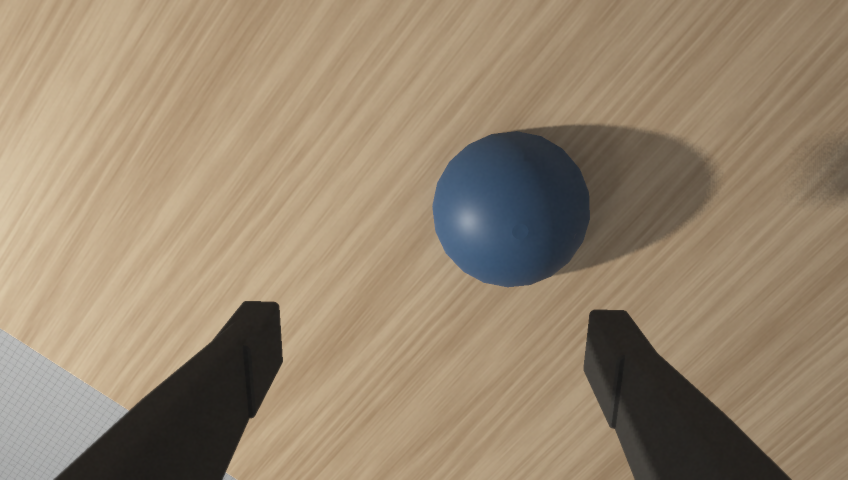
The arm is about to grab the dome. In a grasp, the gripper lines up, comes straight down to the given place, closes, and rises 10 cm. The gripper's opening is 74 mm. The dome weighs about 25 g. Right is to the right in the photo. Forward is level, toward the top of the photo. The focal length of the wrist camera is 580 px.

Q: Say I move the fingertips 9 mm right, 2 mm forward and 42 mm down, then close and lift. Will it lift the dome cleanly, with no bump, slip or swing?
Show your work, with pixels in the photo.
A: Open fingertips: (343, 266) and (581, 272)
Their height above the table: 29 mm
Way in: clear.
Between the pads: nothing. They close 3 mm short of it.
Answer: No.

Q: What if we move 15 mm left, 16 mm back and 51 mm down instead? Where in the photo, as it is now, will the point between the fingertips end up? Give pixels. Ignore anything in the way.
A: (389, 311)
